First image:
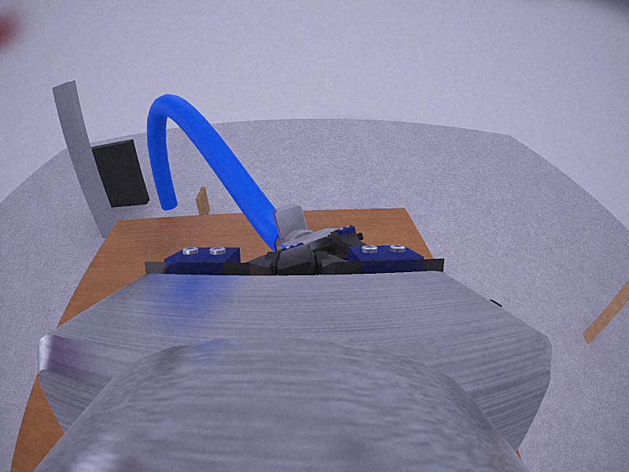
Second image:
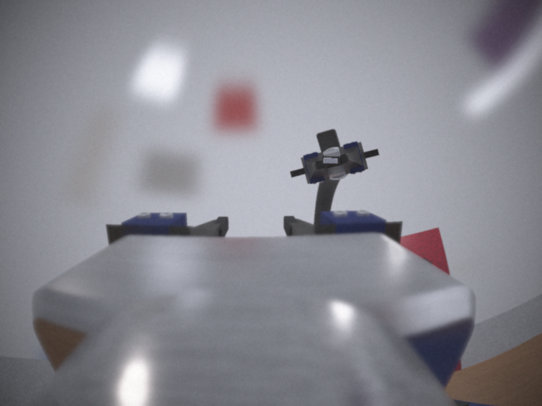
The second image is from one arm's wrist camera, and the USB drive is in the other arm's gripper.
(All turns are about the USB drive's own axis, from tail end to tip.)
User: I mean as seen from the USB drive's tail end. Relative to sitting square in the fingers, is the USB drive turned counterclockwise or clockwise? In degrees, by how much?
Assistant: counterclockwise, 15.4°
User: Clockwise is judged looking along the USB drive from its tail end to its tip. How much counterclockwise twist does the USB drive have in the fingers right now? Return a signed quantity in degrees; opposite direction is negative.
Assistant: 15.4
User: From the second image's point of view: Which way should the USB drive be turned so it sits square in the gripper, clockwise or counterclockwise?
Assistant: counterclockwise
